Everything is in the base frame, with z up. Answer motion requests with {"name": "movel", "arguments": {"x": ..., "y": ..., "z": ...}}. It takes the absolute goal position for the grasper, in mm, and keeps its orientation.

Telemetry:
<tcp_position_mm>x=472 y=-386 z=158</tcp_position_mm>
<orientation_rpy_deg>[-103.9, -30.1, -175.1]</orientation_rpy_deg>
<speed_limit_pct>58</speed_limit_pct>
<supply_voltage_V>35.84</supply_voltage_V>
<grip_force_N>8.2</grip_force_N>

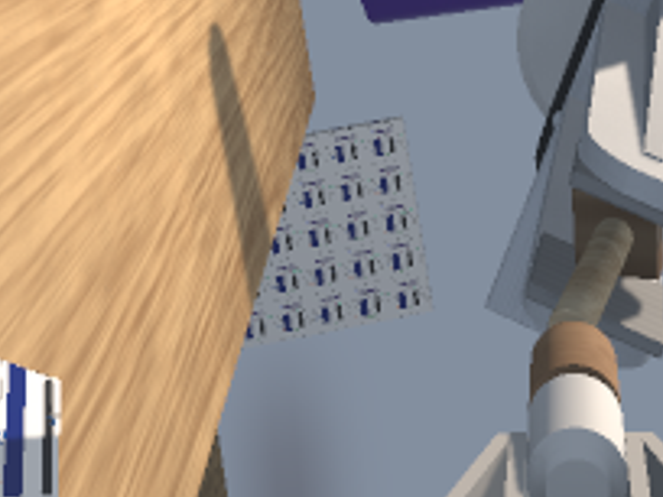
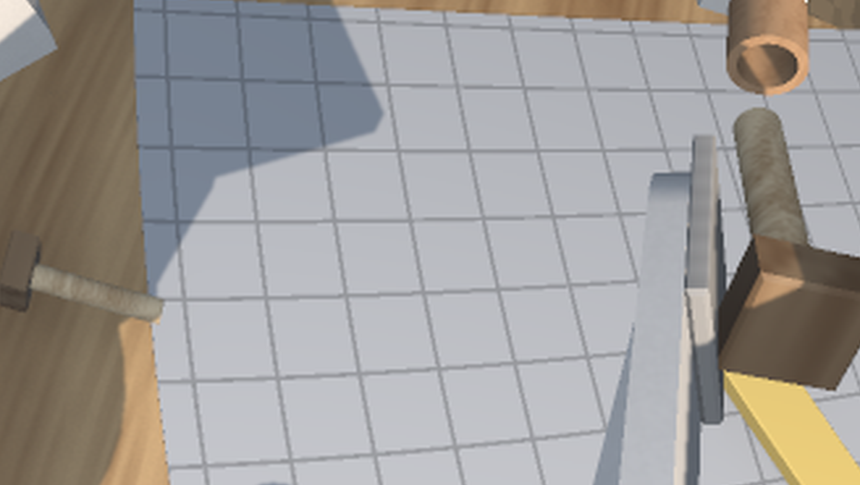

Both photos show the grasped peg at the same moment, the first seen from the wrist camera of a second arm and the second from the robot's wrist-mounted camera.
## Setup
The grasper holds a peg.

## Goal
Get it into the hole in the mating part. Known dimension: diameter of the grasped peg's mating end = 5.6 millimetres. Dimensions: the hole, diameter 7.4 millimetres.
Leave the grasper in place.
{"name": "movel", "arguments": {"x": 472, "y": -386, "z": 158}}

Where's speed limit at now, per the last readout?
58%
